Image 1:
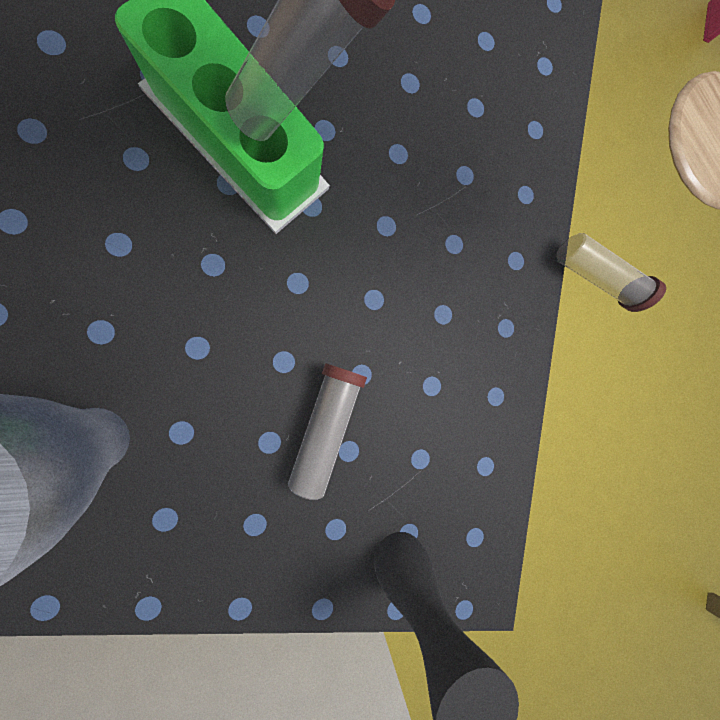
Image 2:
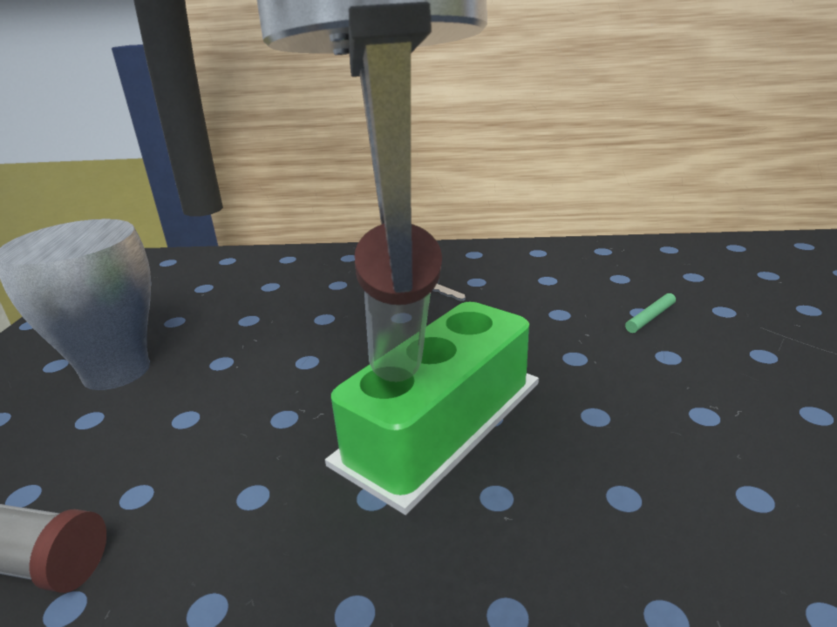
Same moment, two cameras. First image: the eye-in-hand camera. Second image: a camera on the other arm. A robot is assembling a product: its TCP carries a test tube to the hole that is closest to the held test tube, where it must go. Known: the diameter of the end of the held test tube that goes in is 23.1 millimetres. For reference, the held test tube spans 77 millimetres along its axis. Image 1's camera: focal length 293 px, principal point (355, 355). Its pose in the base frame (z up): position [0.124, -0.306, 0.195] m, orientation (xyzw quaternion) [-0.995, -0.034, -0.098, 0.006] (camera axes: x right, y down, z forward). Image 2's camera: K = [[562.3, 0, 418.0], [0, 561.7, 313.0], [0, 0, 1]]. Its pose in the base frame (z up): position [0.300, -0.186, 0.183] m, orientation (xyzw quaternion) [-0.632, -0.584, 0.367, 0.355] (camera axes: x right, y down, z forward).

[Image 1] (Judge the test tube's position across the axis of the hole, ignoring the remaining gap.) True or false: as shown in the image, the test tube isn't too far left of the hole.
False
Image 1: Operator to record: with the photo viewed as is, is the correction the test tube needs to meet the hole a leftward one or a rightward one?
Rightward
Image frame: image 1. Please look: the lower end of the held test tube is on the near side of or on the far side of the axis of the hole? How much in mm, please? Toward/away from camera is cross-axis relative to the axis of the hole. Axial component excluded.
far side, 5.5 mm
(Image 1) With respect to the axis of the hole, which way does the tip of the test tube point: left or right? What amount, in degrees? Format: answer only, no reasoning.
left, 32 degrees
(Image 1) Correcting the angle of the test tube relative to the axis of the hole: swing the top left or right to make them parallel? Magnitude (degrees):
left, 32 degrees
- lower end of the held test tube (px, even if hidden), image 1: (249, 115)
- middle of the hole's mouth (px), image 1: (263, 139)
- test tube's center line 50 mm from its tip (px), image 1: (310, 27)
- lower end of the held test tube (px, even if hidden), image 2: (395, 357)
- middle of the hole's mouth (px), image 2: (387, 382)
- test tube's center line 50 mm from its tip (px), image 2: (397, 299)
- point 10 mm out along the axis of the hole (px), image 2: (385, 362)
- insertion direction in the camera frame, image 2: [0.05, 0.88, 0.48]
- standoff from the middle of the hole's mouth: 8.2 mm
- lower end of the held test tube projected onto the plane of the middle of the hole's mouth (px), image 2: (396, 373)
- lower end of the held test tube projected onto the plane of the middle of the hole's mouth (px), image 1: (252, 128)
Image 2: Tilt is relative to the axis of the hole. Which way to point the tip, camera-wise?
Toward the camera.
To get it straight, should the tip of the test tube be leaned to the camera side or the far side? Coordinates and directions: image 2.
Lean it 33° to the camera side.
